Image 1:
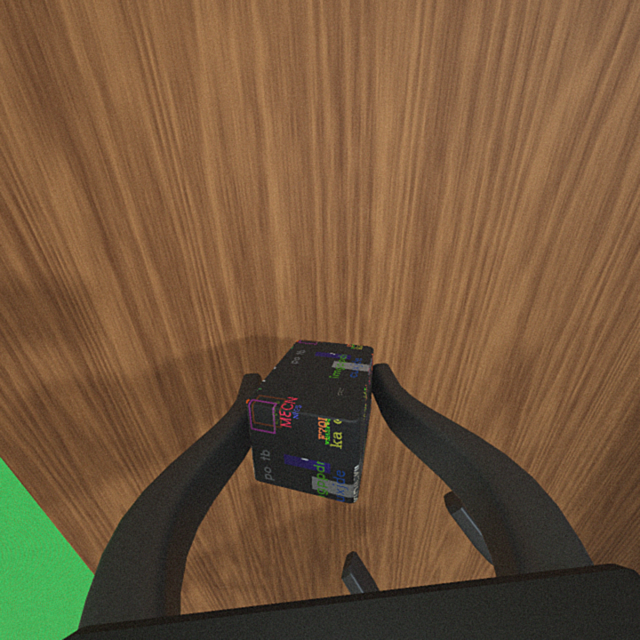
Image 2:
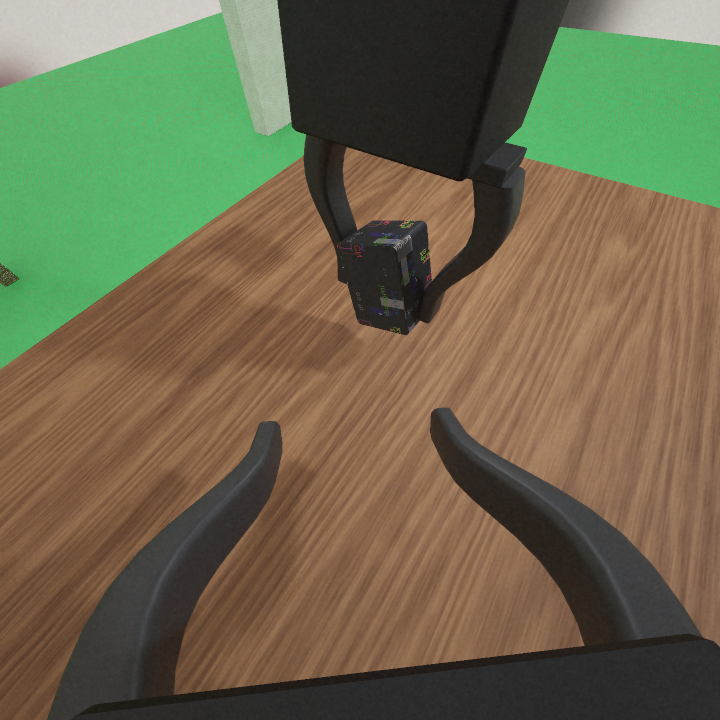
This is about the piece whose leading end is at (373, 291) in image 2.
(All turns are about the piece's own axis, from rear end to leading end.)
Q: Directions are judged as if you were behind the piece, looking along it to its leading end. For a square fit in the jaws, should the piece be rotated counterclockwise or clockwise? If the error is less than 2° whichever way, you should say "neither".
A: Counterclockwise

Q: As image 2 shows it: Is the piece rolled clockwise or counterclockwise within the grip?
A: Counterclockwise

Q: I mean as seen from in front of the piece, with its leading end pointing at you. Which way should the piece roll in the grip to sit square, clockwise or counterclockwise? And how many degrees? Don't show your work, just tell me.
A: Clockwise, 20°

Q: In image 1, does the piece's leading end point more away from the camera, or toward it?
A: Away
